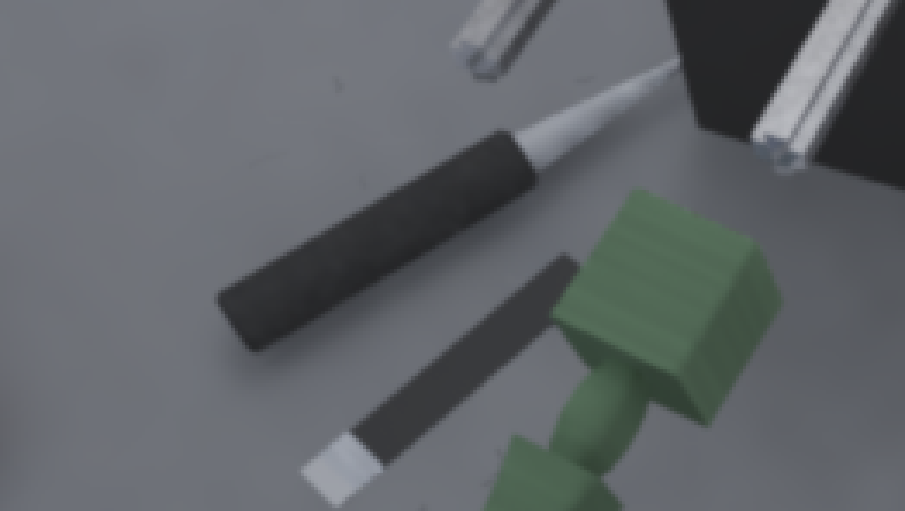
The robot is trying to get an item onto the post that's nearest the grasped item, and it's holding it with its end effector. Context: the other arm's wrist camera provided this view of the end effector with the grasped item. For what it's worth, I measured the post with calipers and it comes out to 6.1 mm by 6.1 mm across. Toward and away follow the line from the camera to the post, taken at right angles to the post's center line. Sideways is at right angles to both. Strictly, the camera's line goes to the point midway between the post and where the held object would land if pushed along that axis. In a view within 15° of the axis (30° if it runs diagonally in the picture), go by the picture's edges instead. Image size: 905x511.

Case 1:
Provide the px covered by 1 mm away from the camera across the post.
4.8
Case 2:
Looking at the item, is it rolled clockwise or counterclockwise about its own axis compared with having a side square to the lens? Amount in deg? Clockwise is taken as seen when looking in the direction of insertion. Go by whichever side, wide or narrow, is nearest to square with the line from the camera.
counterclockwise, 24°
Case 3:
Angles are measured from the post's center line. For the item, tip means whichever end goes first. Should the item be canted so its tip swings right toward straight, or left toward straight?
Left
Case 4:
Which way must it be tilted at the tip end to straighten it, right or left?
left
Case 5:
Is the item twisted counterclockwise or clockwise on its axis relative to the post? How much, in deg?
clockwise, 1°
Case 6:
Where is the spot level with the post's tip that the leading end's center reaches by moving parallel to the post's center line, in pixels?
[763, 154]
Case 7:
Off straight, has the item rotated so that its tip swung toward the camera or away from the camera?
Toward the camera
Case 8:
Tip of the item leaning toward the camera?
Yes
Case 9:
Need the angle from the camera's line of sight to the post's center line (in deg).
59°
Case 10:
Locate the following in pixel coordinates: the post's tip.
[773, 163]
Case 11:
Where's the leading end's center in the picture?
[711, 245]
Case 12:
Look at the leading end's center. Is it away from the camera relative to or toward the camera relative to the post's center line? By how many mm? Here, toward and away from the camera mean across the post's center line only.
toward, 1 mm
